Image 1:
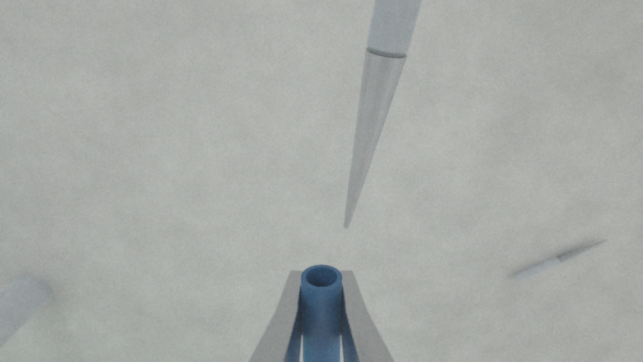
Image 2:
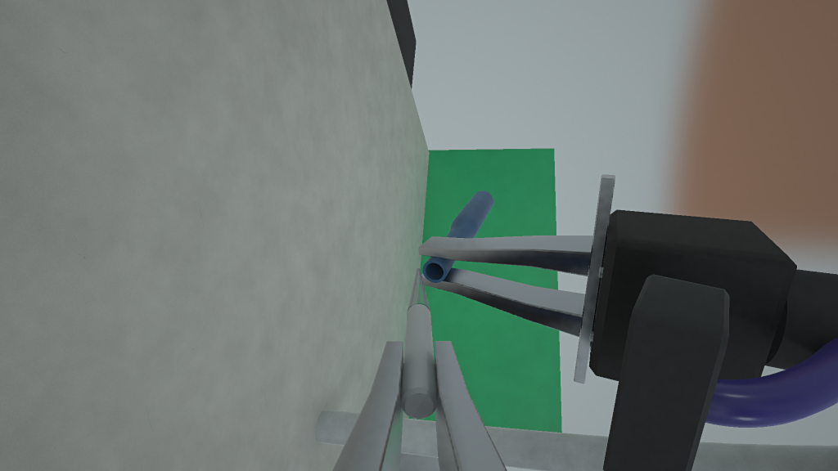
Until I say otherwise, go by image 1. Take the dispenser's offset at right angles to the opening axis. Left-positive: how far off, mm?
-8 mm

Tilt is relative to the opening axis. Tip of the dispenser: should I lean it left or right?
Right.

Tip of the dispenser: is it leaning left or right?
Left.

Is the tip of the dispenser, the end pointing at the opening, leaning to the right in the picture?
No

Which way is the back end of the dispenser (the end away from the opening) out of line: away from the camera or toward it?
Toward it

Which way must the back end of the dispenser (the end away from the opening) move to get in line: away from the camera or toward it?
Away from the camera

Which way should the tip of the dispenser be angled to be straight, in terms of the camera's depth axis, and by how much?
Toward the camera, 18°

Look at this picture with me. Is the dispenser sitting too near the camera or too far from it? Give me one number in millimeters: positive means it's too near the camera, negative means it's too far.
-4 mm

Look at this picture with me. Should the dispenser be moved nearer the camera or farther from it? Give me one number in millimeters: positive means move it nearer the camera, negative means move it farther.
+4 mm

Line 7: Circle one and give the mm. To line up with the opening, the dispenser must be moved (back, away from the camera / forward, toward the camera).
Forward, toward the camera, 4 mm
